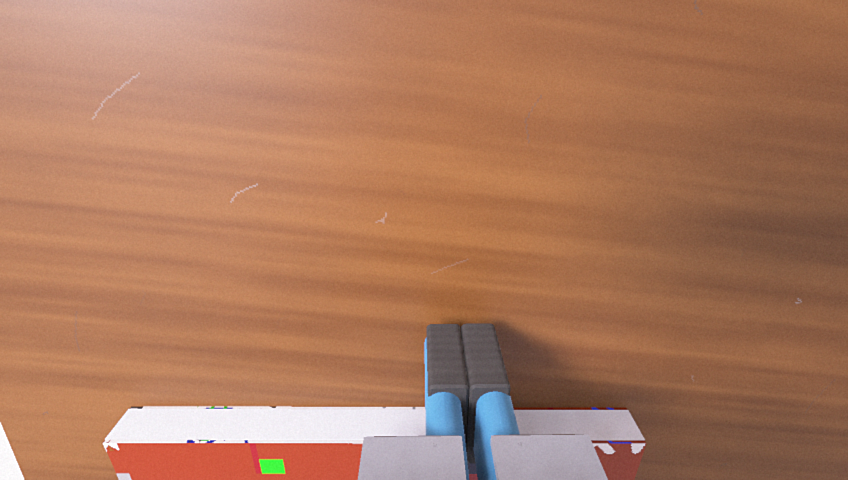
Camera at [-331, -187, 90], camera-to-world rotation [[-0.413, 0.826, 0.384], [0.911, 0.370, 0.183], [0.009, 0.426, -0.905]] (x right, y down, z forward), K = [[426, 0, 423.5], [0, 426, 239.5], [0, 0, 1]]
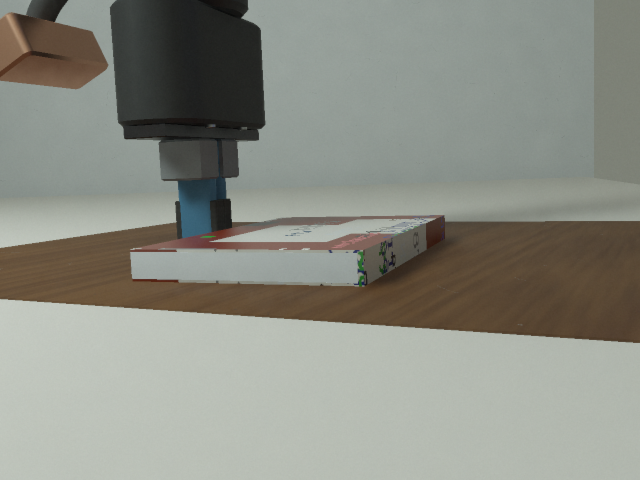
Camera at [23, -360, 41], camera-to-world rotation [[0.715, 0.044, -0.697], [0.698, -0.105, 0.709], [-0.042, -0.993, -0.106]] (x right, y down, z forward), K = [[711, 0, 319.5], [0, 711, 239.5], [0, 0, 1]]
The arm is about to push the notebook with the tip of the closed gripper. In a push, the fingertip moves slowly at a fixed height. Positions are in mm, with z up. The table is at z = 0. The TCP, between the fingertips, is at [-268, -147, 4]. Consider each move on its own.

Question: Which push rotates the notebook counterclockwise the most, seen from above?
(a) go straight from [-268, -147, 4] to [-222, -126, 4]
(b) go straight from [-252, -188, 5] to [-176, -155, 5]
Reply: (b)
